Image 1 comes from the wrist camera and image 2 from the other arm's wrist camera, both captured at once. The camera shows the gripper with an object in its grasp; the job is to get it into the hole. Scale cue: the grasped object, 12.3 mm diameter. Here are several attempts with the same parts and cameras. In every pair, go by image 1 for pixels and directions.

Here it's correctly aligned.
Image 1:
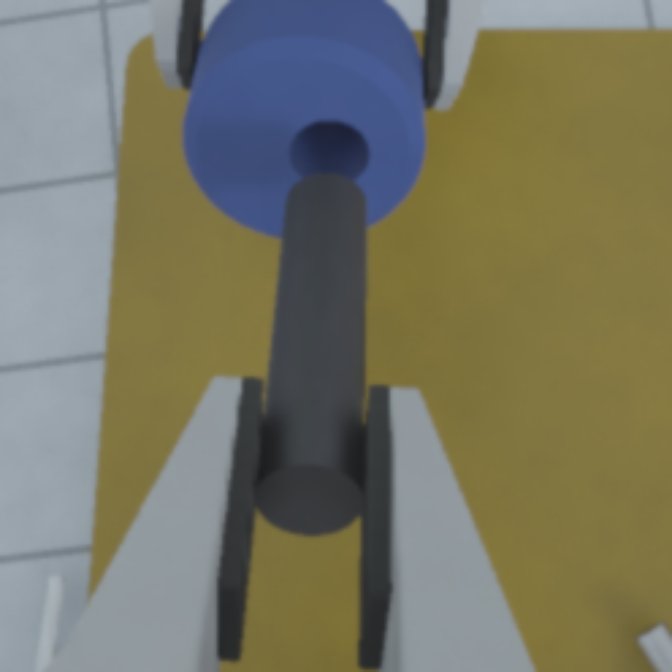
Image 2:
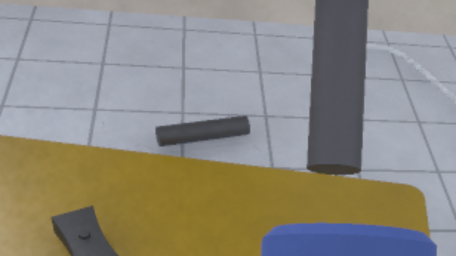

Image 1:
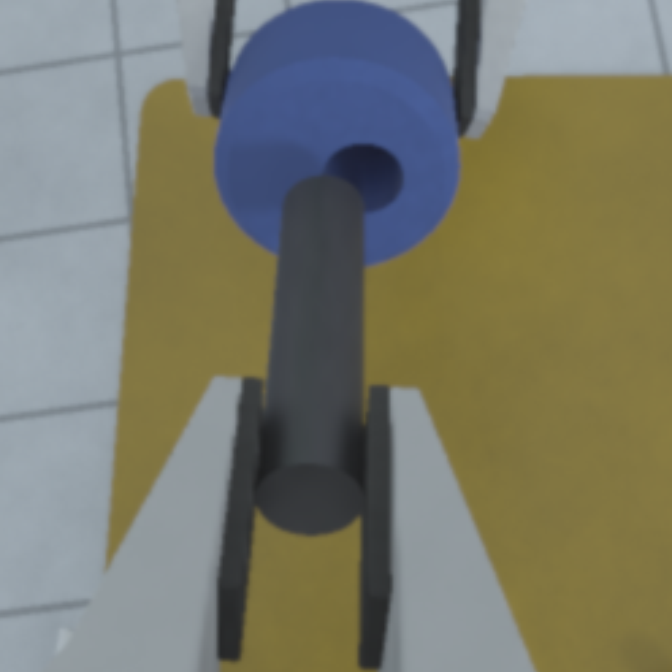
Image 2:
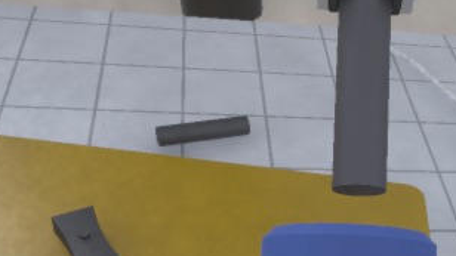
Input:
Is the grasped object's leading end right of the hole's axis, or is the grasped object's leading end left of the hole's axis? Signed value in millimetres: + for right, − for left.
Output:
-5.8

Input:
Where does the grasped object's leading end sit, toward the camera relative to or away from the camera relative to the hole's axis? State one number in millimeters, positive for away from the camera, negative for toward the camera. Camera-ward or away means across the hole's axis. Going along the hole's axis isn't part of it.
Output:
-0.2

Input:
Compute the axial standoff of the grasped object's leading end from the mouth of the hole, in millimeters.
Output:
9.5 mm

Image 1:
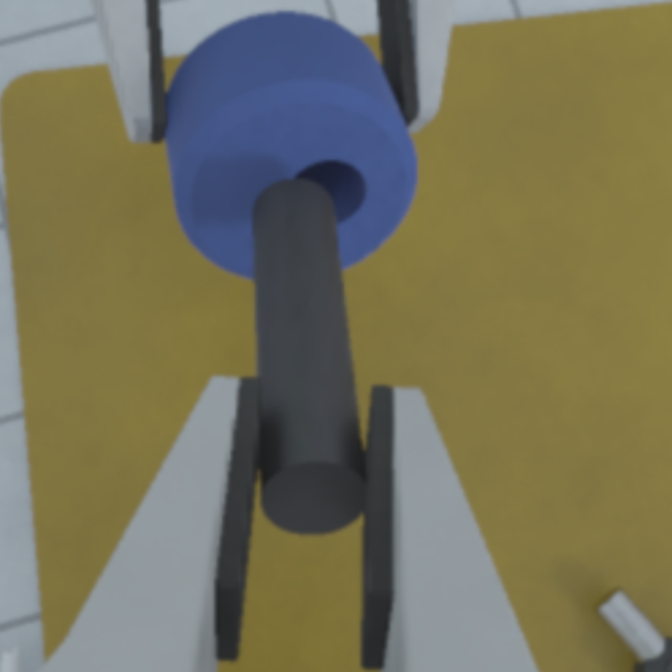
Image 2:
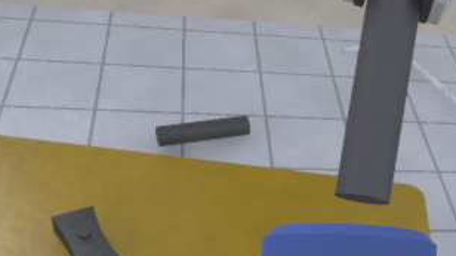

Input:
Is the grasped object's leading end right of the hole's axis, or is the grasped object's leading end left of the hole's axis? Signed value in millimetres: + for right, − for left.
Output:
-5.7

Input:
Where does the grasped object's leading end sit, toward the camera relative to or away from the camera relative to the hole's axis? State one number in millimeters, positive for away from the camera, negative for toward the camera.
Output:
-3.9

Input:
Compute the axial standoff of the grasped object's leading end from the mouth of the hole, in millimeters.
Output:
7.3 mm

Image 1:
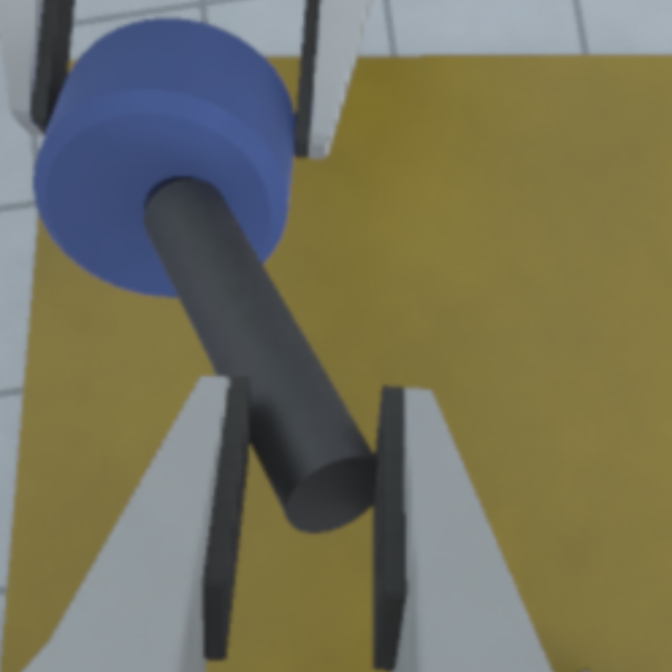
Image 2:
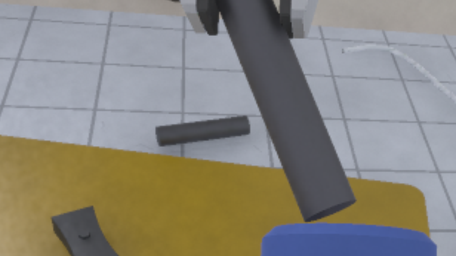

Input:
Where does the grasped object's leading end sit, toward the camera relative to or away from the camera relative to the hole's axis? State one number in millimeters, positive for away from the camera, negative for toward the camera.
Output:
-2.6

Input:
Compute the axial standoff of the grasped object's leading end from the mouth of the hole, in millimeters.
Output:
4.2 mm
